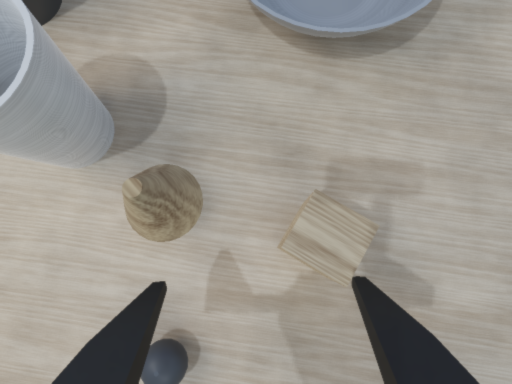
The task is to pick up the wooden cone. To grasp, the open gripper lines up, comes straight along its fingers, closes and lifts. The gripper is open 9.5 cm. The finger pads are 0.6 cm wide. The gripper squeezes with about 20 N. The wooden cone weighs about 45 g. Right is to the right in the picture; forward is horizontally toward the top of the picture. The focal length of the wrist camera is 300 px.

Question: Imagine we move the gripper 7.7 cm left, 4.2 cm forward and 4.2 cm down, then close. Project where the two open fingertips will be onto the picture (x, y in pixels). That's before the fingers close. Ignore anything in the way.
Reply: (77, 212) and (216, 208)

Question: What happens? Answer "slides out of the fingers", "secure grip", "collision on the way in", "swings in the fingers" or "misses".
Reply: slides out of the fingers

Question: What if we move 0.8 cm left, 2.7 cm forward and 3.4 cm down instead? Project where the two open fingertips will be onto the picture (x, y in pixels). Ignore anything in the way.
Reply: (172, 233) and (321, 229)

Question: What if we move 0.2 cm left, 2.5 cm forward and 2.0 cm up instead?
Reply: (150, 234) and (356, 228)
